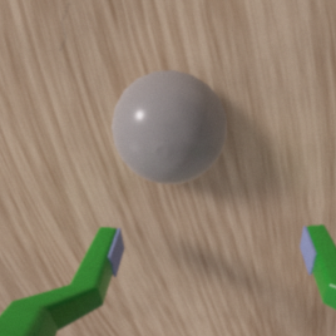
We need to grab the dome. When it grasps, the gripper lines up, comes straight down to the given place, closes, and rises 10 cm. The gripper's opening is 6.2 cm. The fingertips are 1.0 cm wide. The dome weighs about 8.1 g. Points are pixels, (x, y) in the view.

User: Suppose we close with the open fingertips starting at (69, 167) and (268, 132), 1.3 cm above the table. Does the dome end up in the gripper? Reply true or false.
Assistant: false
